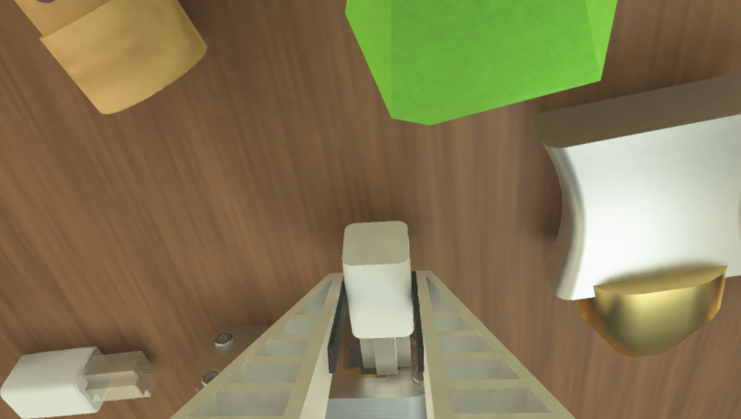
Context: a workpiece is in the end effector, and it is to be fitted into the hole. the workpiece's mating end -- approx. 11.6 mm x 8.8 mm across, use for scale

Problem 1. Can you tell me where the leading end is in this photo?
(387, 356)
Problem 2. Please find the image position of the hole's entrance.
(371, 355)
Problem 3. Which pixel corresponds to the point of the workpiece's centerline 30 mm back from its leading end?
(378, 268)
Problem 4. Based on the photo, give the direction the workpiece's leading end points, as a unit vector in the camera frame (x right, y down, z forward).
[0.08, 0.80, 0.59]
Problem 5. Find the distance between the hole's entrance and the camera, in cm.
14.3 cm
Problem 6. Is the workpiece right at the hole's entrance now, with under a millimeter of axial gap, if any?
Yes
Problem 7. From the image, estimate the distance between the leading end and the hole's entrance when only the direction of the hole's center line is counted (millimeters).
0.3 mm
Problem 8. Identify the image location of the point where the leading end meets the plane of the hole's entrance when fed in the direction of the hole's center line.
(387, 357)
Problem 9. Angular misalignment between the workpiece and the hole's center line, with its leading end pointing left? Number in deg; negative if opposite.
-2
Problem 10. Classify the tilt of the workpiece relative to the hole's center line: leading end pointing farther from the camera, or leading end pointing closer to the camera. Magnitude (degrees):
0°
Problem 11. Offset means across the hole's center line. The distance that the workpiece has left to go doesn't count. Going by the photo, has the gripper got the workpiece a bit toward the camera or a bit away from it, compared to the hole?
A bit toward the camera, 1.1 mm.
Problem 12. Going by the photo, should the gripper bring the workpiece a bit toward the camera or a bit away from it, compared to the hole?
A bit away from the camera, 1.1 mm.
